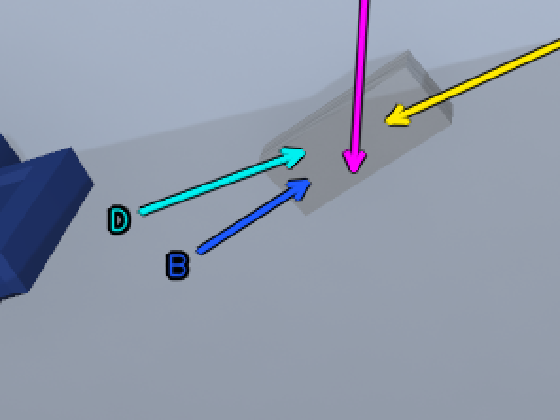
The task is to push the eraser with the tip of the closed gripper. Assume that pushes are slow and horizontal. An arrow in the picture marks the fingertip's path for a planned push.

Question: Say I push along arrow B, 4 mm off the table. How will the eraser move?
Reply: It slides along with almost no turn.
